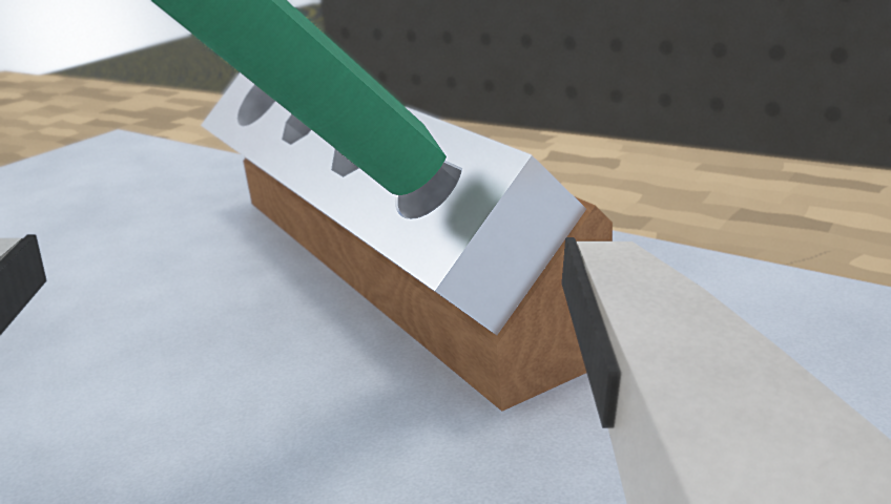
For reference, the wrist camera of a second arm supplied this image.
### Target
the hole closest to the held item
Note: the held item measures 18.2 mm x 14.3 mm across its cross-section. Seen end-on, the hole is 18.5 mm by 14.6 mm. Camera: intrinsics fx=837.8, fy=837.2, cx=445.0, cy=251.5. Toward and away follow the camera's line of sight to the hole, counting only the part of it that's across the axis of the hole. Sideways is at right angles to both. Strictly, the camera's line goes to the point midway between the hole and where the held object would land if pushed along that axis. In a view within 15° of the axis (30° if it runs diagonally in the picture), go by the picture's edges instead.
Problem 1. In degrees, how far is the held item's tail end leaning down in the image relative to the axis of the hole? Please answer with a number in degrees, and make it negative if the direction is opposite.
0

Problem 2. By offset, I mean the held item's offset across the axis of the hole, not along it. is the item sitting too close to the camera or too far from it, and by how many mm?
too close to the camera, 5.8 mm

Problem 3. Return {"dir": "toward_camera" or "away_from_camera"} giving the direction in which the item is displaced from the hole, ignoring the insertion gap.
{"dir": "toward_camera"}

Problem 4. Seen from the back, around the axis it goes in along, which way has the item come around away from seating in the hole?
Clockwise

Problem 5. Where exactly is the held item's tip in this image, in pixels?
(417, 157)

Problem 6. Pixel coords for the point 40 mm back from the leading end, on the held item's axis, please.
(270, 30)

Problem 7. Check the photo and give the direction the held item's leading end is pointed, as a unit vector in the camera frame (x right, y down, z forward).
[0.63, 0.49, 0.61]

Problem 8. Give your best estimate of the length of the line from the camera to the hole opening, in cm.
18.3 cm

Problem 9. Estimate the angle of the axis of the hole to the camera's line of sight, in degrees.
57°

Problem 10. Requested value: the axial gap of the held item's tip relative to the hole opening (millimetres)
9.6 mm

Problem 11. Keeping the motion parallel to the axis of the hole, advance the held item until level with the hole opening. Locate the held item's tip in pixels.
(446, 182)
